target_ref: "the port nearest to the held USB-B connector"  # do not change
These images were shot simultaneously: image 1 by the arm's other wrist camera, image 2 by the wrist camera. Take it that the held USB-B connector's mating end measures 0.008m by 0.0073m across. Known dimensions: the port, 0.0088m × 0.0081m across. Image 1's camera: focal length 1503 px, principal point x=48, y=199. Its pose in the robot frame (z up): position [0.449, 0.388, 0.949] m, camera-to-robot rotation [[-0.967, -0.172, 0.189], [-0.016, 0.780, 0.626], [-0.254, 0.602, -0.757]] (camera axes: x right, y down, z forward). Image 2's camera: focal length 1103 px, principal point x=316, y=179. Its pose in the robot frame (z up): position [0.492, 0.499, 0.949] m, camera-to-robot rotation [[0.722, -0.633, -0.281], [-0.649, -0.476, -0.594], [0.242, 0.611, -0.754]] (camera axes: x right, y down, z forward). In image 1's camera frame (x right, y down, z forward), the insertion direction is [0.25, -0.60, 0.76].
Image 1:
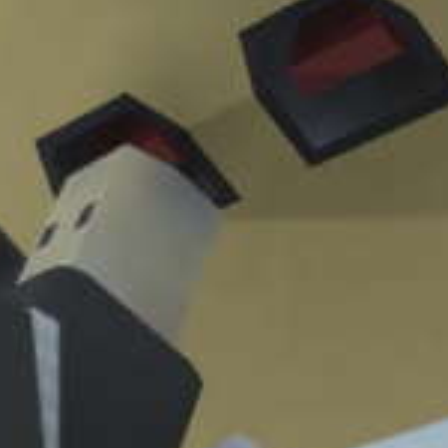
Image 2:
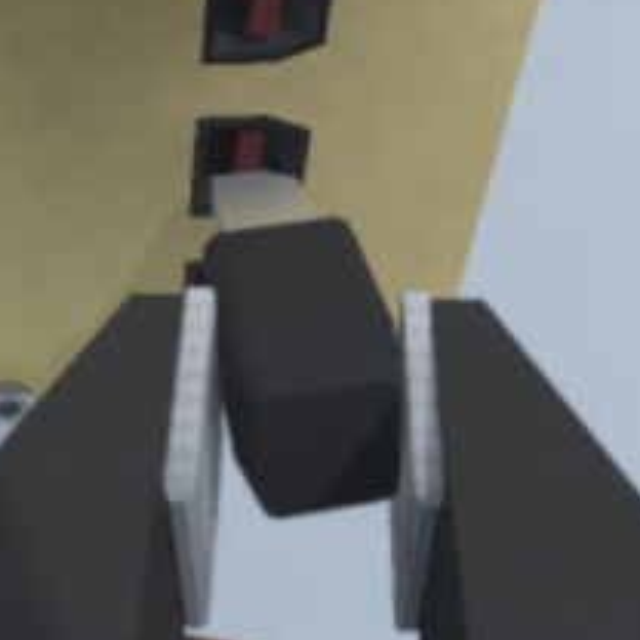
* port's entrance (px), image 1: x=127, y=174
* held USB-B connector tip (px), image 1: x=140, y=196
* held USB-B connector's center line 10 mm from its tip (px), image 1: x=86, y=320
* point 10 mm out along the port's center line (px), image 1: x=90, y=276
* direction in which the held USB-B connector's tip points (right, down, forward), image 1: [0.34, -0.70, 0.62]
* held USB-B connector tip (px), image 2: x=256, y=212
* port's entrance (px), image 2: x=250, y=166
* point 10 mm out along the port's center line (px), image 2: x=274, y=242
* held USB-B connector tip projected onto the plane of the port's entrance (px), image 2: x=248, y=185
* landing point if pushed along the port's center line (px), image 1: x=152, y=161

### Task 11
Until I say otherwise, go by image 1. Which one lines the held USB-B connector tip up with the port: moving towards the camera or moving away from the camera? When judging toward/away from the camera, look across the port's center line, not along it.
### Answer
away

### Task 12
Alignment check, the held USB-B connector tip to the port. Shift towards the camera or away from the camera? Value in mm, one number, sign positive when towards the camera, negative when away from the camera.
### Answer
-1.7

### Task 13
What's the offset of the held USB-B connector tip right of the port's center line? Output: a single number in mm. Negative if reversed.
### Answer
1.2

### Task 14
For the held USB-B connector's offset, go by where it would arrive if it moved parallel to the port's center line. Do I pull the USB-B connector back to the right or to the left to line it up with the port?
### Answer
left

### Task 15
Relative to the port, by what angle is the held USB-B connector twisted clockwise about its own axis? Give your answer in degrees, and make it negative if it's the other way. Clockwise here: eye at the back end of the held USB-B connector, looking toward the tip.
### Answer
-7

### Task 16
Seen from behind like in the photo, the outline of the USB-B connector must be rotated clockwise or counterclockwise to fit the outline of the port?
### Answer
clockwise

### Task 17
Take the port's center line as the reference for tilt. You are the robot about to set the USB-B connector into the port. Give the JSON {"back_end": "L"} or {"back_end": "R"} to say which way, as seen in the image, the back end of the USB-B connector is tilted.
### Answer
{"back_end": "L"}

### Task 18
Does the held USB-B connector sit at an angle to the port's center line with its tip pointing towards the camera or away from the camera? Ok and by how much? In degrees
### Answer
towards, 11 degrees

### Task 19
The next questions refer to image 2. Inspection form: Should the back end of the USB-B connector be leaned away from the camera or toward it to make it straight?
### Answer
The back end should be leaned 11° away from the camera.

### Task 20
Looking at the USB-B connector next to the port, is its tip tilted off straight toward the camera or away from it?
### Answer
Its tip is tilted off away from the camera.
